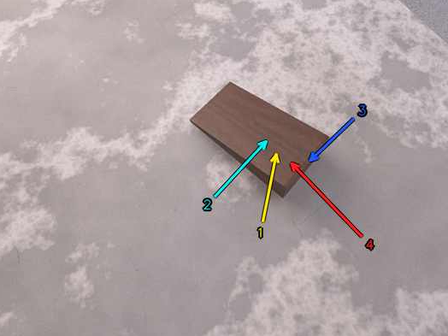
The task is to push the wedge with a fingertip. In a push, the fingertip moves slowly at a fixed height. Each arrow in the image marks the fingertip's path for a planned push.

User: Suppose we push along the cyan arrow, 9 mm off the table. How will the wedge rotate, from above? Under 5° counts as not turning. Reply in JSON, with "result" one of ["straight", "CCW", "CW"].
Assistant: {"result": "straight"}
